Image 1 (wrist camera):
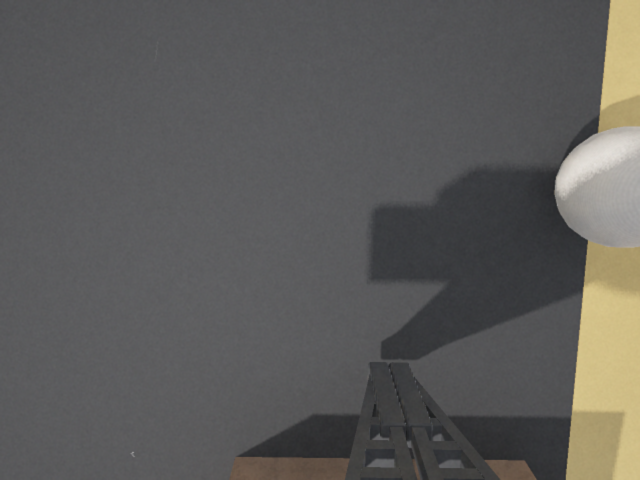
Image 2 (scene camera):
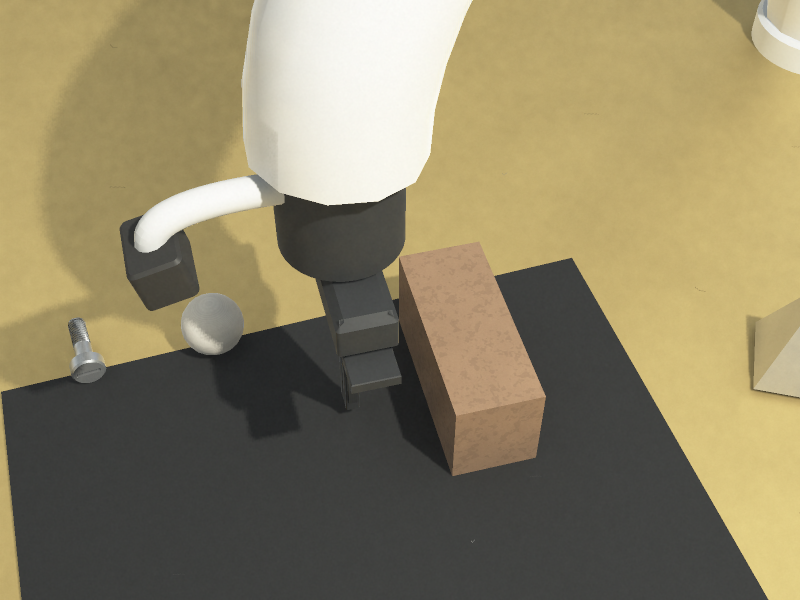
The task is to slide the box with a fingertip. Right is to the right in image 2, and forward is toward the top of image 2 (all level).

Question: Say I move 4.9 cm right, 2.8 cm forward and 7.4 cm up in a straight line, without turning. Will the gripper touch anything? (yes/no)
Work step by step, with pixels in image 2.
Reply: Path of the gripper's tip: (350, 399) to (443, 267)
Height above the table: 0.9 cm to 8.3 cm
Nothing is in the way.
Answer: no
